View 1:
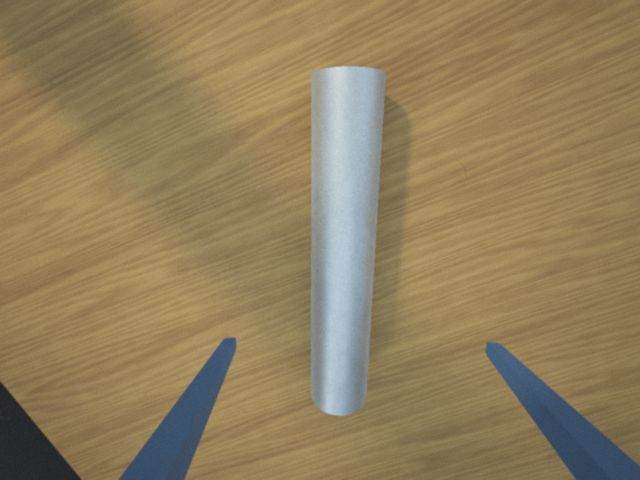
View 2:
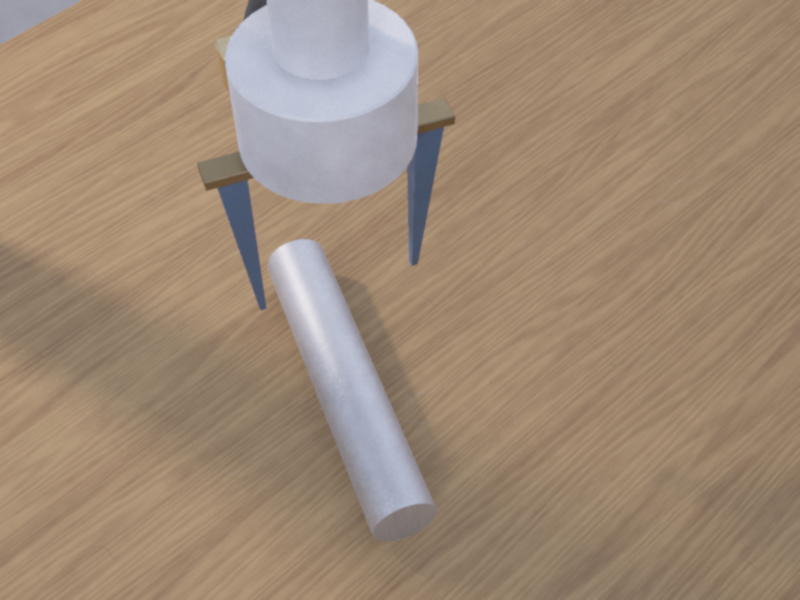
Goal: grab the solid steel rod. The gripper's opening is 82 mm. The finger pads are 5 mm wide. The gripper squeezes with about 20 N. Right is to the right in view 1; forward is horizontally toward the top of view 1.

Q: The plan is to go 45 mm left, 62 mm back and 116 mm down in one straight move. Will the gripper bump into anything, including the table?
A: Yes.
